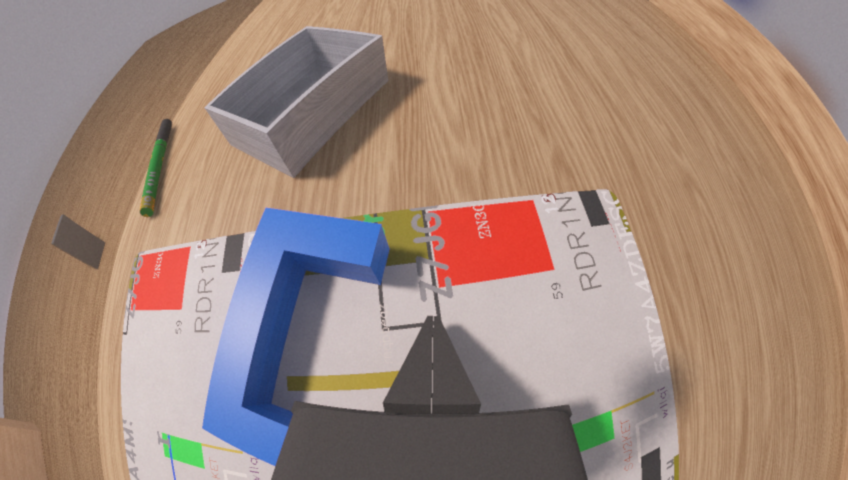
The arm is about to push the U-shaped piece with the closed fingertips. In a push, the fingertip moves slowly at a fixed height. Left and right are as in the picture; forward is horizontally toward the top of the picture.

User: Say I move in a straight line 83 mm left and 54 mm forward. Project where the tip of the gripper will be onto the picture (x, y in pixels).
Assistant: [301, 238]

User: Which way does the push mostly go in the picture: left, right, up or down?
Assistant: left

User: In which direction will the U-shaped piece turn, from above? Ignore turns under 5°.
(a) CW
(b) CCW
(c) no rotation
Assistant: b

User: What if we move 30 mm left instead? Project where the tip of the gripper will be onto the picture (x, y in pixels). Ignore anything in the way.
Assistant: [378, 326]
